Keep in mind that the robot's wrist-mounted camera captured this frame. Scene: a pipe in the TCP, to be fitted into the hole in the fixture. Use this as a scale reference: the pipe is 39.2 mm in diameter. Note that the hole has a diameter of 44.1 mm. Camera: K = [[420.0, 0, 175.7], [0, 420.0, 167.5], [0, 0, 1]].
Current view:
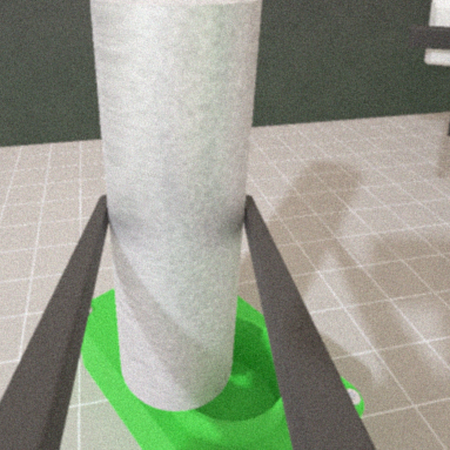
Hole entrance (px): [226, 361]
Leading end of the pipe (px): [176, 358]
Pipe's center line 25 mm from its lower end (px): [176, 305]
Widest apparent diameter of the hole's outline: 122 px
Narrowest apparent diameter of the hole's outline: 103 px
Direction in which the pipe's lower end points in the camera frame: [0.00, 0.90, 0.44]
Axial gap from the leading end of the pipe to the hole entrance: 6.3 mm
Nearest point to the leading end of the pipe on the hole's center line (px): [227, 350]
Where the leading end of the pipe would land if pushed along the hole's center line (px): [176, 370]
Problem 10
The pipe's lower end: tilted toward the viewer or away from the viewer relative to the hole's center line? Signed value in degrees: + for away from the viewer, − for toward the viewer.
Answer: -2
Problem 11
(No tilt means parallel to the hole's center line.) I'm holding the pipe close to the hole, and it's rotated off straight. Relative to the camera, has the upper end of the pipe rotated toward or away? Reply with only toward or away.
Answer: away
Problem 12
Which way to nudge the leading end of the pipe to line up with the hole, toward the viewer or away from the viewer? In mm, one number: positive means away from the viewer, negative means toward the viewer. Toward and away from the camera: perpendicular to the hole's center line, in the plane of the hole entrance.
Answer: 5.1
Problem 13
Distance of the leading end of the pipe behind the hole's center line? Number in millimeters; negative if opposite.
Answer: -5.1
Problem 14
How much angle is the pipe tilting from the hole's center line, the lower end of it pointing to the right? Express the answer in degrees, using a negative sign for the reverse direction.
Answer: 0
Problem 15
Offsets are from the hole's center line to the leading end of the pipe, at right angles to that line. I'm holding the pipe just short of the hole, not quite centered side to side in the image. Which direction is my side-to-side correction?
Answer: Rightward.
